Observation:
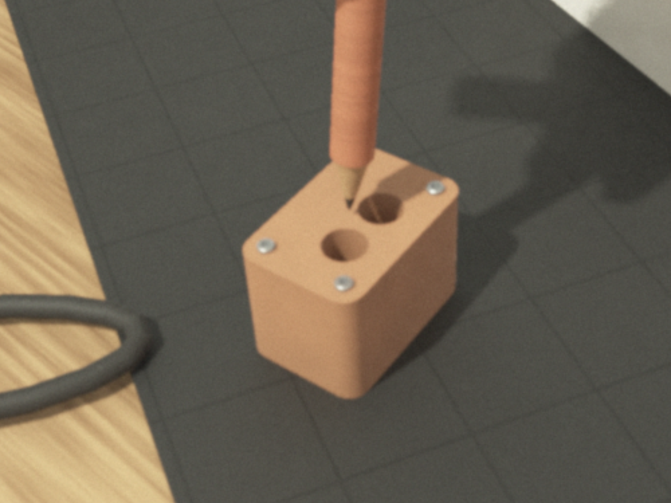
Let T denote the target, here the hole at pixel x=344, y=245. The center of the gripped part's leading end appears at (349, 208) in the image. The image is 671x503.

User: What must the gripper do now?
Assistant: Swing the gripped part's top 5° left, pivoting on its lower end. Move the gripped part 0.16 cm left and 1.01 cm closer to the camera. Then slide it straight in.
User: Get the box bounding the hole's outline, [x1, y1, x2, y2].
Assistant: [320, 228, 369, 262]
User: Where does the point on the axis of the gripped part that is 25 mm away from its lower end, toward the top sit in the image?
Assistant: (354, 124)
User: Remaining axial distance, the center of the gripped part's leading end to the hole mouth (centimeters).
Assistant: 0.25 cm
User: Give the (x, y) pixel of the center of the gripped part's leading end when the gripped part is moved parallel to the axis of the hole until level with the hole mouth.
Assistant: (349, 215)
